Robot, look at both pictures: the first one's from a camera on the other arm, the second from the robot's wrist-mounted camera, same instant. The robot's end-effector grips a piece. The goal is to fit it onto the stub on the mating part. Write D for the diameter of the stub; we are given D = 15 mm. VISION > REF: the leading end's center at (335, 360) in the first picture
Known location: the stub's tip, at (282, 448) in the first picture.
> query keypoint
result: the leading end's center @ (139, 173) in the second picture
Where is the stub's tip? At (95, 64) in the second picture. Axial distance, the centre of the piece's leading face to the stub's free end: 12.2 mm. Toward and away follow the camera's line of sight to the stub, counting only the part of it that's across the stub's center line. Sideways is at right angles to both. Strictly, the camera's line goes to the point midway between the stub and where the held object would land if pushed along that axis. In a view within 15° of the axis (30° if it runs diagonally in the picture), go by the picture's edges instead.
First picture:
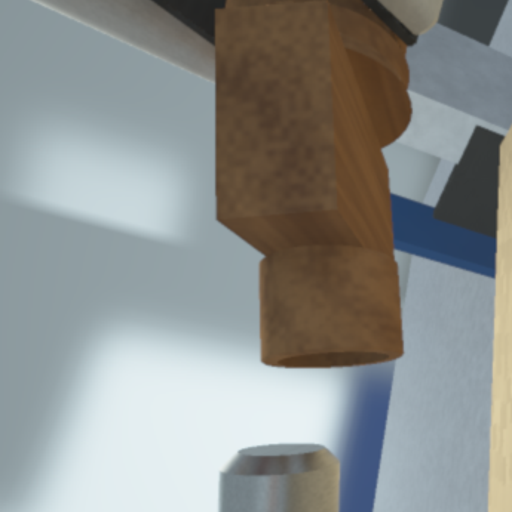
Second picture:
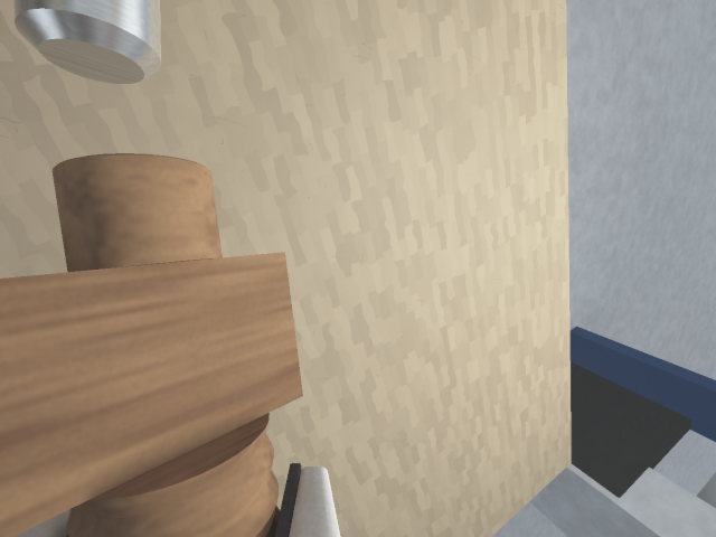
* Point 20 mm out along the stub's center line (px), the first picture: (287, 302)
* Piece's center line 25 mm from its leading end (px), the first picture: (328, 204)
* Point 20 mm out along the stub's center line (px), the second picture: (99, 218)
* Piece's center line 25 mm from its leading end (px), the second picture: (162, 332)
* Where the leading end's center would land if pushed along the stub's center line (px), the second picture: (137, 92)
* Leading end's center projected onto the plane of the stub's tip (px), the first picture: (333, 442)

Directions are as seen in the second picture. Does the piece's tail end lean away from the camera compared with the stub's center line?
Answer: No

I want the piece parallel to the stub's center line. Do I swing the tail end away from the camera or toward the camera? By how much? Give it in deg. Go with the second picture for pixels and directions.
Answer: Away, 4°

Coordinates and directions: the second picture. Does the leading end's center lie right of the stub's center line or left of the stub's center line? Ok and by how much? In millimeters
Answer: Right, 5 mm

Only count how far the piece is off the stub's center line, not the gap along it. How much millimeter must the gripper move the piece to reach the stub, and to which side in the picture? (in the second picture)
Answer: 5 mm to the left

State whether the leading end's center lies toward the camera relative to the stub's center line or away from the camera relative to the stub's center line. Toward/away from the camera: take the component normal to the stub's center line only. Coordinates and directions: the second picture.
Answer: Away

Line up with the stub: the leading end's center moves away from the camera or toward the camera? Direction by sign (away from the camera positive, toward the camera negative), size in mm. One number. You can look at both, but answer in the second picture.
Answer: -6

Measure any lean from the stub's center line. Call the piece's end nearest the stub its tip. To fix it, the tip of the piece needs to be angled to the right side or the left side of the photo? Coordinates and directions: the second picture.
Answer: It needs to be angled to the right side.

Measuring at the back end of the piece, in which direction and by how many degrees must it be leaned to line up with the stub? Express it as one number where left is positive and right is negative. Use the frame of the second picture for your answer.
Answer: +6°
